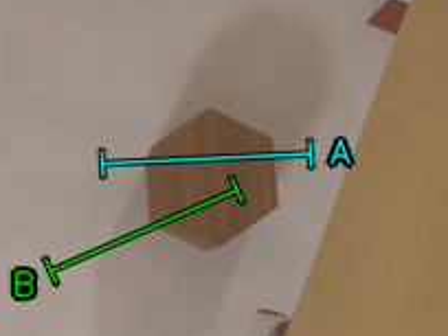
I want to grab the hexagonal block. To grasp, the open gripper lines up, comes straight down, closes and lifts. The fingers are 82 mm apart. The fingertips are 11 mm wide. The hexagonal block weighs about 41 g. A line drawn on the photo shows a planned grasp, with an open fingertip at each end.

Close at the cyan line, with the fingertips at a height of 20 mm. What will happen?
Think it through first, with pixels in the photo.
Open fingertips: (102, 163) and (310, 153)
Way in: clear.
The fingers overlap it by 21 mm from their tips.
Width at the pads: 43 mm
Once gripped, the pads press on it head-on.
Weight: about 41 g
Center of mass: (206, 184), 11 mm horizontally from the middle of where it's gripped
The pads can hold that.
Answer: It's held firmly, and lifts cleanly.
